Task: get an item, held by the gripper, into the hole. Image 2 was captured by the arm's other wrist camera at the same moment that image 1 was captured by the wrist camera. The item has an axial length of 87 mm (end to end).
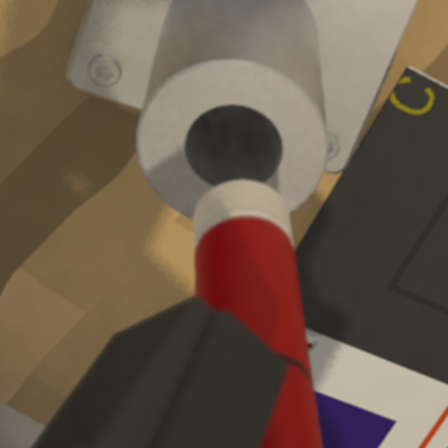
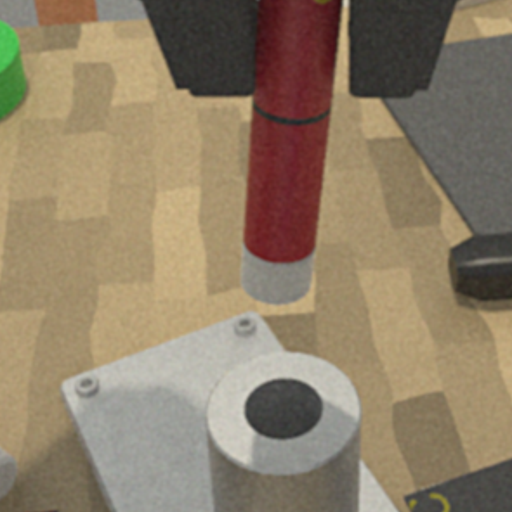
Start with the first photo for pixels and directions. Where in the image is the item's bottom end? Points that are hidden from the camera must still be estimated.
(241, 215)

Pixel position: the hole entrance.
(234, 148)

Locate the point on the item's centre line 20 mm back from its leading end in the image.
(250, 319)

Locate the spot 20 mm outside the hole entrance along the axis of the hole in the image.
(229, 219)

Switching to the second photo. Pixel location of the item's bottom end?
(275, 285)

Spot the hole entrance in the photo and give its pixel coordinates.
(283, 407)

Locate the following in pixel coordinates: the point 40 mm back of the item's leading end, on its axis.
(296, 49)

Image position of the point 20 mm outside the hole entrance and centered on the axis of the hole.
(280, 314)

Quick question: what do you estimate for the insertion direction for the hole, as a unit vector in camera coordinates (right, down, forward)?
[0.00, 0.85, 0.53]

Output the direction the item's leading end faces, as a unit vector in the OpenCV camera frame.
[-0.09, 0.84, 0.53]

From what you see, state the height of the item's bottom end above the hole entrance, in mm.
23.4 mm

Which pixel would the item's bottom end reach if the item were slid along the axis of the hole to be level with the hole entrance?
(279, 395)

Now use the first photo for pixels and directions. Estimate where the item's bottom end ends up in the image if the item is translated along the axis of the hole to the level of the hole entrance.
(245, 132)

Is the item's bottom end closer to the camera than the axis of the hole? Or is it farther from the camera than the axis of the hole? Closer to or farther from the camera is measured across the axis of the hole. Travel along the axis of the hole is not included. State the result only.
closer

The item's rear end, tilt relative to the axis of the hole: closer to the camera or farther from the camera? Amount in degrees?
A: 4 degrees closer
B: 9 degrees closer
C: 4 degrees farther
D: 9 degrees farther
C

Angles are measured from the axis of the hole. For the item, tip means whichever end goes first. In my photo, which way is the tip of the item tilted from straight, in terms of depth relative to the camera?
Toward the camera

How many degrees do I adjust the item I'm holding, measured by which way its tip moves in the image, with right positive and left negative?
4°

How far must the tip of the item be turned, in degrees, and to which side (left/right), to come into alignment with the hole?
4 degrees, right
